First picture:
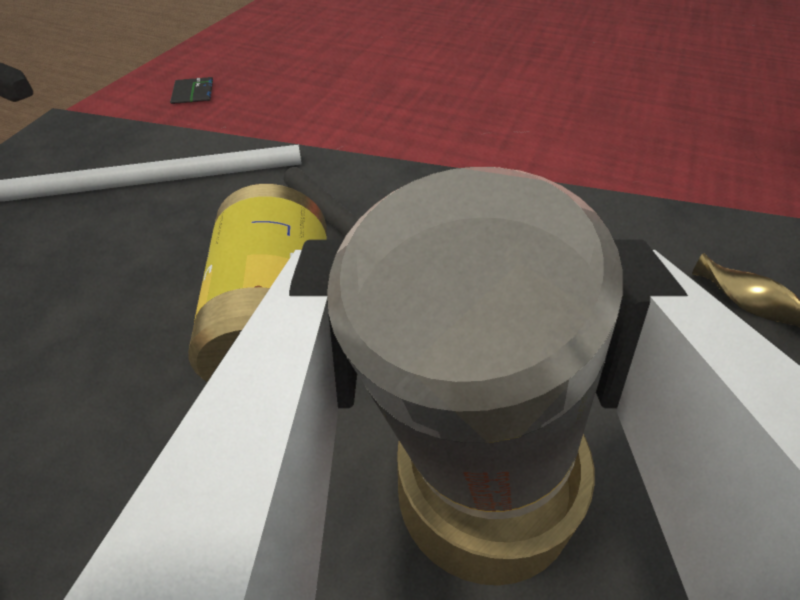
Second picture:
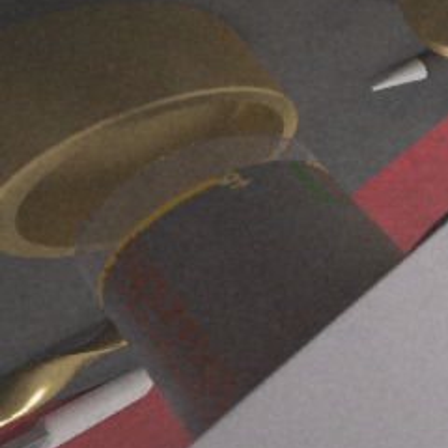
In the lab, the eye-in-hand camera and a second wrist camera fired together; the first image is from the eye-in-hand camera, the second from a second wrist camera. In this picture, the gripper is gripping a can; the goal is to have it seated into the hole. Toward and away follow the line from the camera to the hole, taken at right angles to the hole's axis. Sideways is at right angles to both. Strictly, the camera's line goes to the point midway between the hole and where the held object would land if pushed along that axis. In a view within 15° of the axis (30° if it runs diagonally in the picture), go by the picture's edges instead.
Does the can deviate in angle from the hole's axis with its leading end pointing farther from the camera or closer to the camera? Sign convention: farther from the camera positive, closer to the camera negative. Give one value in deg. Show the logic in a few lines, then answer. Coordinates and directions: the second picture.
If it were straight, the can would be seen about 67° from end-on
It's seen about 53° from end-on
Its back end leans 67 - 53 = 14° closer to the camera, so its leading end points farther from the camera
Answer: 14
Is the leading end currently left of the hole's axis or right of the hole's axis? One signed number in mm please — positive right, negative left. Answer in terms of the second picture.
1.1
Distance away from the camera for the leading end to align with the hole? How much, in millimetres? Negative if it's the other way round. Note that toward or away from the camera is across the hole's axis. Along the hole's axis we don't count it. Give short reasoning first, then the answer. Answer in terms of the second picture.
The second picture: leading end at (208, 203), hole at (173, 173)
The first picture: leading end at (492, 435), hole at (494, 454)
Let g be the gap along the axis, d the offset away from the second picture's camera, and s the offset to the right in the second picture
s ≈ 1.1 mm
In the second picture it looks 6.2 mm out along the axis: 0.9 g + 0.44 d = 6.2
In the first picture it looks 3.2 mm out along the axis: 0.46 g + 0.8 d + 0.37 s = 3.2
Solving: g = 7.2 mm, d = -0.7 mm
Answer: 0.7
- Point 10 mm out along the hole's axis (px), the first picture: (501, 429)
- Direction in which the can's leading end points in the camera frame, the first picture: [0.18, 0.53, 0.83]
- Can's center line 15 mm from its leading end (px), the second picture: (262, 270)
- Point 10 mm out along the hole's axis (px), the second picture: (211, 222)
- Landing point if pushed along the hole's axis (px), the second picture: (180, 167)
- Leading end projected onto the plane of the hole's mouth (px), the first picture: (487, 453)
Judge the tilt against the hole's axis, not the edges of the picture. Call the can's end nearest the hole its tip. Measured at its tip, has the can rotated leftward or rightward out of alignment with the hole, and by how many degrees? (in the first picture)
Rightward, 7°
